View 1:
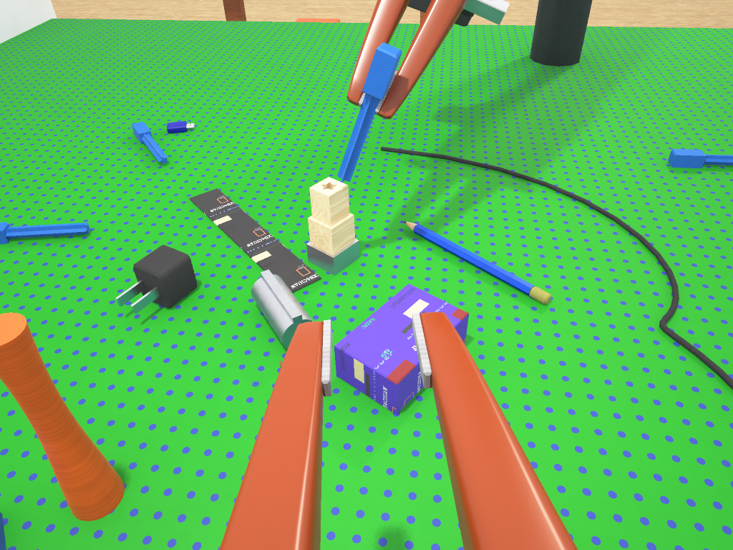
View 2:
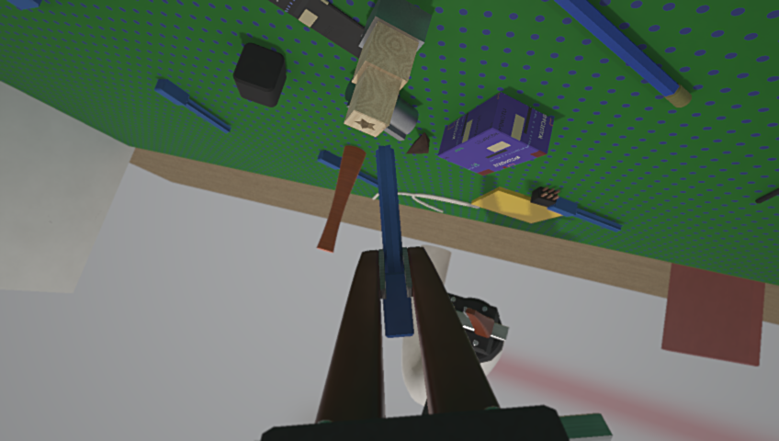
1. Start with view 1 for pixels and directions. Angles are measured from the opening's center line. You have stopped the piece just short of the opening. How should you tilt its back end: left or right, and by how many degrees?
Left, 19°

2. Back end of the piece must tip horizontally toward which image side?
Left

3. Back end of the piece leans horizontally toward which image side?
Right

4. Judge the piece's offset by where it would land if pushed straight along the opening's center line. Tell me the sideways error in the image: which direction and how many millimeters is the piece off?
Right, 9.4 mm

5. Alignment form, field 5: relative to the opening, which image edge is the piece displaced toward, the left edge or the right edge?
Right edge

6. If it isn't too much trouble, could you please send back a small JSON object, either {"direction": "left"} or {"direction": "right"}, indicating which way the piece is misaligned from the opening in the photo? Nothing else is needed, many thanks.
{"direction": "right"}

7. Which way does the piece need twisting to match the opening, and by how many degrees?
Clockwise, 23°

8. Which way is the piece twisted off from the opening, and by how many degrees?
Counterclockwise, 23°

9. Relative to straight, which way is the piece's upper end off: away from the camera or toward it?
Its upper end is off toward the camera.

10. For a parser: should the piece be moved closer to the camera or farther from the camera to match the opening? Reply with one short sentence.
It should be moved farther from the camera.

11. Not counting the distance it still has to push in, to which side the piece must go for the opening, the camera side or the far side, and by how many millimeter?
To the far side, 5.5 mm.

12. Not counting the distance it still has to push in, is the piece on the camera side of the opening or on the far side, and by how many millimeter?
On the camera side, 5.5 mm.
